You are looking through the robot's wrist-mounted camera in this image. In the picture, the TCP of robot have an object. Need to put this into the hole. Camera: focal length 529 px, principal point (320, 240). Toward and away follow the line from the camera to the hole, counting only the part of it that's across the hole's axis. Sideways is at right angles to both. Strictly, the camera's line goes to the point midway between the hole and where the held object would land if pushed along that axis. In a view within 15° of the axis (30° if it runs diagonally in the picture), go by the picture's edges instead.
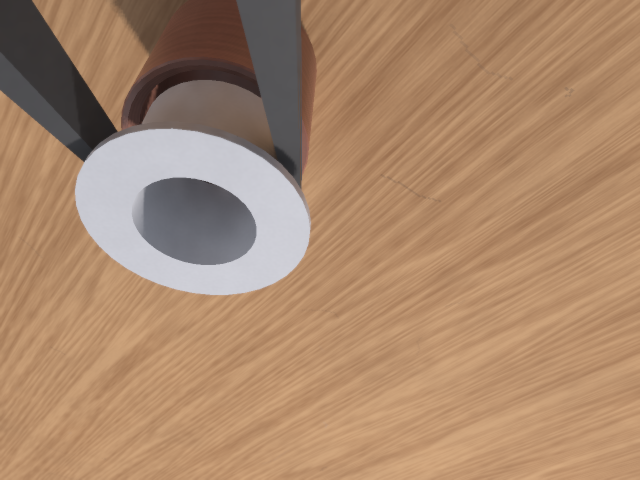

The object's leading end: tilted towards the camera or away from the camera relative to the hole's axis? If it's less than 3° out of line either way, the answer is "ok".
ok

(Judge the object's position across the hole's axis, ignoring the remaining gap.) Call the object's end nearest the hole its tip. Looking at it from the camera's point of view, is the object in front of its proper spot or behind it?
front

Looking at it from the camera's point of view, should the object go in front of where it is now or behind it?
behind

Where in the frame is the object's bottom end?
(218, 146)

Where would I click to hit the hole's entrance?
(215, 145)

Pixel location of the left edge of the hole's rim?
(137, 119)

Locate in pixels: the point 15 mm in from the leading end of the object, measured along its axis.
(204, 191)

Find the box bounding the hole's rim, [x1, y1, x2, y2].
[137, 74, 292, 203]

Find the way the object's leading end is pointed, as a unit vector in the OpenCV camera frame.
[0.05, -0.73, 0.68]

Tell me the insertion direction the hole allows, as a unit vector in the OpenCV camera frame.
[0.05, -0.72, 0.70]

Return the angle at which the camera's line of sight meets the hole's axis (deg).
38

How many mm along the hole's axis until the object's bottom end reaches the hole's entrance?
2 mm

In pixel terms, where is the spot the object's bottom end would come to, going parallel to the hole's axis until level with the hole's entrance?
(220, 141)

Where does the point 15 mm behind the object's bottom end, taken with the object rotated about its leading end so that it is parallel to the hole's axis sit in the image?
(205, 190)
